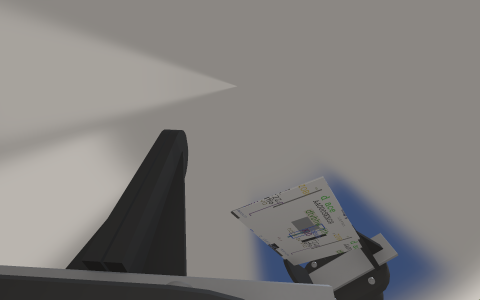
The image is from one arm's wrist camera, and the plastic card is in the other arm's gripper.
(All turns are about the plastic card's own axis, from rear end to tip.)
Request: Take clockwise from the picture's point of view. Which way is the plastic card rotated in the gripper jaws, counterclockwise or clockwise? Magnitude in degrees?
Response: 15° clockwise
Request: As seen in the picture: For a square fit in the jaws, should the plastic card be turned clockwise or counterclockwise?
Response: counterclockwise
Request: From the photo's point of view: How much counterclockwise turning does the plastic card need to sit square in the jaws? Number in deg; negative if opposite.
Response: +15
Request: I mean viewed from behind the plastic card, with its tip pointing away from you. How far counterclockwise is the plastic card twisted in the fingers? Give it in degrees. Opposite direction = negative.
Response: +15
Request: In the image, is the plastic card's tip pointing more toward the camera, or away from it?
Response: toward
